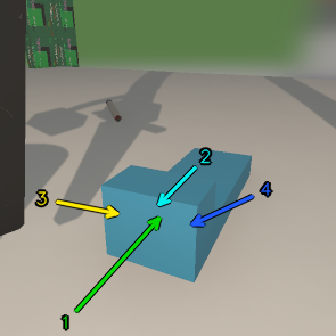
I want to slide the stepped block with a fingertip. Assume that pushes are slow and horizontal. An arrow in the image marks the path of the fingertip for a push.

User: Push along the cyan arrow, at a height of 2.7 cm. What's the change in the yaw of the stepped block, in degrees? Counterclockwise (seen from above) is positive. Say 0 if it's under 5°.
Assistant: 0
